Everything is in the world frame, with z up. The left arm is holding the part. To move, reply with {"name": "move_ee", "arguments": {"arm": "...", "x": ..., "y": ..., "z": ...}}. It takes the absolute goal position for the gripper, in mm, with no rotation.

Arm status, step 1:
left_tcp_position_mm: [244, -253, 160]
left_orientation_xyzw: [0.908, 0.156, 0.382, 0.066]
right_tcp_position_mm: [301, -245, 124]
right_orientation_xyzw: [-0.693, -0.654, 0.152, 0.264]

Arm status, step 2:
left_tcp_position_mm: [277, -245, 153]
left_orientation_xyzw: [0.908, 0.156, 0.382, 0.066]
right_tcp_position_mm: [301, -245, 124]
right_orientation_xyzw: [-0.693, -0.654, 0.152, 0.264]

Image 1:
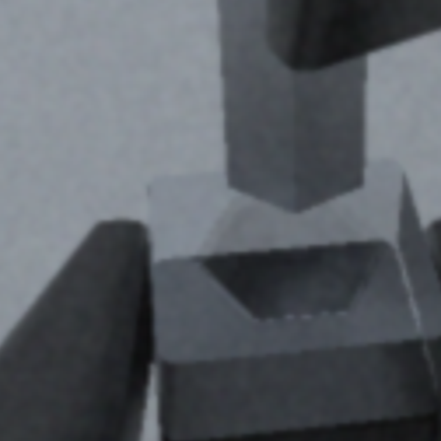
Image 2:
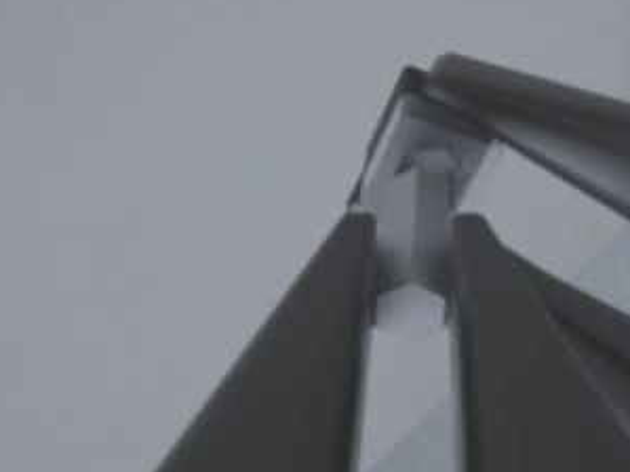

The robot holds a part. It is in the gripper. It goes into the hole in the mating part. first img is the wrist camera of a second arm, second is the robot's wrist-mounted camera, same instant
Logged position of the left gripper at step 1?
[244, -253, 160]
